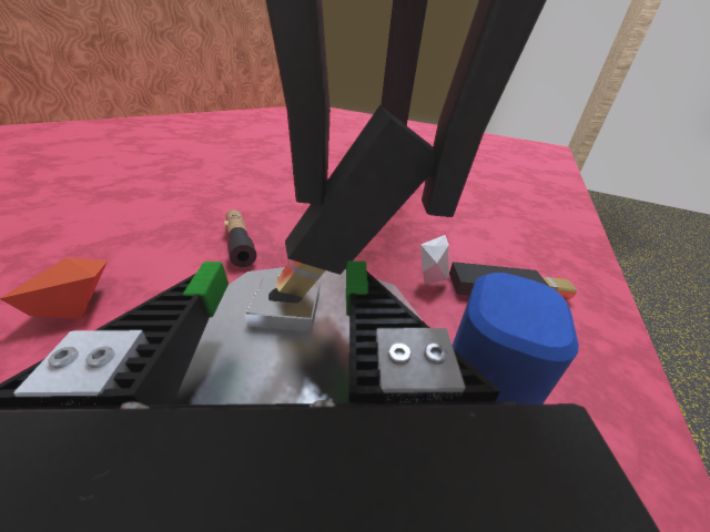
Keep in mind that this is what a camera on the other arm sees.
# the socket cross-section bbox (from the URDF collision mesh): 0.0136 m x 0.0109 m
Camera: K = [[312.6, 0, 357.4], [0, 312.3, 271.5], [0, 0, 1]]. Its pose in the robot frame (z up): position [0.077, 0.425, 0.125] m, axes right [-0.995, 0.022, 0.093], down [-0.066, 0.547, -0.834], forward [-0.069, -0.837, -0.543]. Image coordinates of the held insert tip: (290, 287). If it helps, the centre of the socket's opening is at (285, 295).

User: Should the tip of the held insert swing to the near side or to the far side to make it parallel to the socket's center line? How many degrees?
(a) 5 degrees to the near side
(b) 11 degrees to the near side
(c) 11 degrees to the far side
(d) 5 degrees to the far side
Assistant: b
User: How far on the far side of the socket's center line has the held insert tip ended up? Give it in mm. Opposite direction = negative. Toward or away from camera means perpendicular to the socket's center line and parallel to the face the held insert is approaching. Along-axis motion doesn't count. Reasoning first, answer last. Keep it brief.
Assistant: Tip at (290, 287), socket at (285, 295)
Gap along the axis ≈ 3.3 mm
Pushed straight in, it lands at (290, 294)
Its miss has a component of 1.0 px to the far side
Scale that way ≈ 1.52 px/mm
Offset = 1.0 / 1.52 = 0.7 mm
Final answer: 0.7
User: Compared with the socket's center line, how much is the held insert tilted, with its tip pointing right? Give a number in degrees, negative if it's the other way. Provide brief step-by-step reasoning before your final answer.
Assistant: Tip at (290, 287)
50 mm back along its center line: (366, 191)
If it were straight, that would be at (286, 158)
The difference has a component of 78.1 px right
At about 3.17 px/mm, that's 78.1 / 3.17 = 24.6 mm
Its tail end leans asin(24.6 / 50) = 29° that way, so its tip points left
Final answer: -29
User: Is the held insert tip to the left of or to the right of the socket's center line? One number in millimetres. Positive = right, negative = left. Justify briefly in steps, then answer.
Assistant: Tip at (290, 287), socket at (285, 295)
Gap along the axis ≈ 3.3 mm
Pushed straight in, it lands at (290, 294)
Its miss has a component of 4.5 px right
Scale that way ≈ 2.55 px/mm
Offset = 4.5 / 2.55 = 1.8 mm
Final answer: 1.8
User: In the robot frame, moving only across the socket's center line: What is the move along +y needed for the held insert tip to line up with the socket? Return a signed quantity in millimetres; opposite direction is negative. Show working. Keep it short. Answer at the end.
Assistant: Move right ≈ -1.7 mm, along [-0.98, -0.18, 0.00]
Move to the far side ≈ -0.7 mm, along [0.18, -0.98, 0.00]
y: -1.7 × -0.18 + -0.7 × -0.98 = 1.0 mm
Final answer: 1.0
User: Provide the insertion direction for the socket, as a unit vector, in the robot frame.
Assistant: [0.00, 0.00, -1.00]
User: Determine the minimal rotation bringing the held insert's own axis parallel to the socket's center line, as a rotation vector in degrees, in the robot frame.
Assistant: [5, 31, 0]
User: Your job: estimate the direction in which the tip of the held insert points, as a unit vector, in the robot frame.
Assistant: [0.51, -0.08, -0.85]
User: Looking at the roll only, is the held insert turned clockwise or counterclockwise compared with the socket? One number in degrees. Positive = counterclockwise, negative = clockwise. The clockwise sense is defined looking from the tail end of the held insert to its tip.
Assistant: 22
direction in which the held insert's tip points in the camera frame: [-0.59, 0.64, 0.49]
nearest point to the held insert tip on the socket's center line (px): (285, 289)
